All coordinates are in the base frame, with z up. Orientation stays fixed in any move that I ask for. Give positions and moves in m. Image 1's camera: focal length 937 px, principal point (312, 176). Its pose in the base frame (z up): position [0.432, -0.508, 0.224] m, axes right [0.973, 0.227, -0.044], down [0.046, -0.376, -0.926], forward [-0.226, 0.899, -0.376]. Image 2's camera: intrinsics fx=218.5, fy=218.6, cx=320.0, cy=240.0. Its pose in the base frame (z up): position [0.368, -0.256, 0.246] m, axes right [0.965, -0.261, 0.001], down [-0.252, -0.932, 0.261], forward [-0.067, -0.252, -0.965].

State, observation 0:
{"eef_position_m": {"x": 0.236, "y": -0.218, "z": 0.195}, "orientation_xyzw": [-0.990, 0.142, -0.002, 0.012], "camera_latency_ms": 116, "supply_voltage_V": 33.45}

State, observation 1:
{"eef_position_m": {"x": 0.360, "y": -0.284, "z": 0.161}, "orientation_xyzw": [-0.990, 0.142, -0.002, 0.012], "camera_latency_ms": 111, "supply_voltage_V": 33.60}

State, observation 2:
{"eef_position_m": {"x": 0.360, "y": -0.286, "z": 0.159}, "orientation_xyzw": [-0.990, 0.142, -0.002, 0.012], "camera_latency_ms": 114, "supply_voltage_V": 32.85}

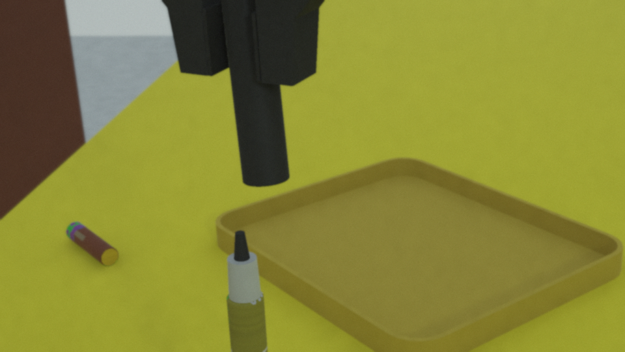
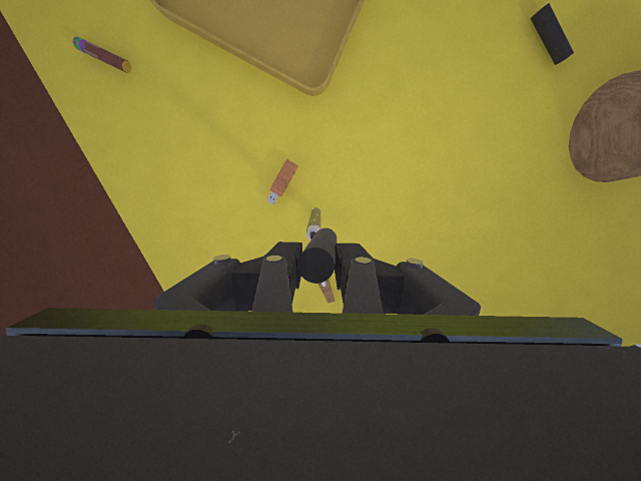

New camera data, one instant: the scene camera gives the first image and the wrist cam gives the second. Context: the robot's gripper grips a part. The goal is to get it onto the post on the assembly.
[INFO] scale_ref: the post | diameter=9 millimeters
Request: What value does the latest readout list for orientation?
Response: [-0.990, 0.142, -0.002, 0.012]
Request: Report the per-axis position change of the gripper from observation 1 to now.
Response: {"x": 0.000, "y": -0.002, "z": -0.002}
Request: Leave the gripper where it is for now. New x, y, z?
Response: {"x": 0.360, "y": -0.286, "z": 0.159}
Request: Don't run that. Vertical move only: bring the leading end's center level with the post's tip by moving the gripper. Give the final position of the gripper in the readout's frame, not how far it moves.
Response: {"x": 0.360, "y": -0.286, "z": 0.144}
